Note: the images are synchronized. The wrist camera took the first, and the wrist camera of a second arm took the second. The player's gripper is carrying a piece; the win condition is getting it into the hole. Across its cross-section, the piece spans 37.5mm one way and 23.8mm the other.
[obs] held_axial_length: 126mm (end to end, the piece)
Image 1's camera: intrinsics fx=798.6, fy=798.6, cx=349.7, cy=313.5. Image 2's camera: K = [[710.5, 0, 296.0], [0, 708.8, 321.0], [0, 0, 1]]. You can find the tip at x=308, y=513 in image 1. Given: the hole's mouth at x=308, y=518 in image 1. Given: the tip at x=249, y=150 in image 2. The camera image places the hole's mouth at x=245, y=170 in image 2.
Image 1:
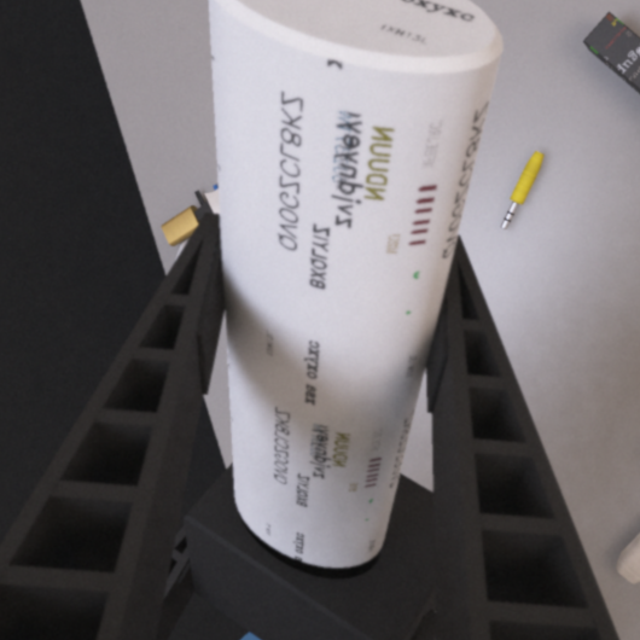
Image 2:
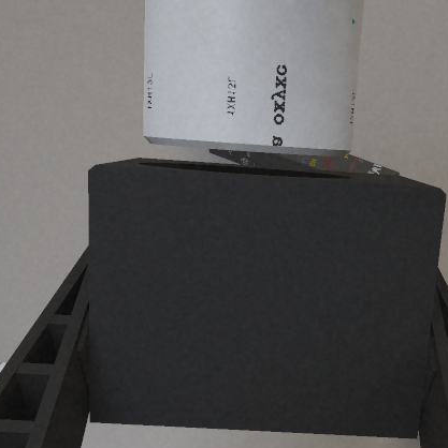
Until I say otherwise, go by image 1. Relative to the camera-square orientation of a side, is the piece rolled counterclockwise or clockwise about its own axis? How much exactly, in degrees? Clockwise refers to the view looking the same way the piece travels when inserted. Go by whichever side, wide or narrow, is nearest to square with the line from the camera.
Clockwise, 24°
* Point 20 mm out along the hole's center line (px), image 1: x=311, y=474
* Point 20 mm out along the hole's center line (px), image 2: x=251, y=54
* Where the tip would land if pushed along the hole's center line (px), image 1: x=307, y=521
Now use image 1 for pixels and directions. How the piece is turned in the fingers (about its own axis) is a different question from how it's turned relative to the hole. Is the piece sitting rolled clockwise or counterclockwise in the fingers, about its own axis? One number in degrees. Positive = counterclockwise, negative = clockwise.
-24
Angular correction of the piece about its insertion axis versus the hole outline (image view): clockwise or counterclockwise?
clockwise
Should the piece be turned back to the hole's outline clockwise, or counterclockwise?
clockwise
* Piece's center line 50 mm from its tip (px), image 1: x=319, y=384
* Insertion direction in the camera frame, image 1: [-0.08, 0.67, 0.74]
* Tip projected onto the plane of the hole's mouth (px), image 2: x=248, y=170
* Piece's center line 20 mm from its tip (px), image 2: x=255, y=32
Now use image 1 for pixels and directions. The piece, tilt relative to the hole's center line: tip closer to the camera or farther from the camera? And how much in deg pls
0°
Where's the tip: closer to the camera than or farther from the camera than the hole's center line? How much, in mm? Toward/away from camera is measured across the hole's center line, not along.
Closer, 0.8 mm
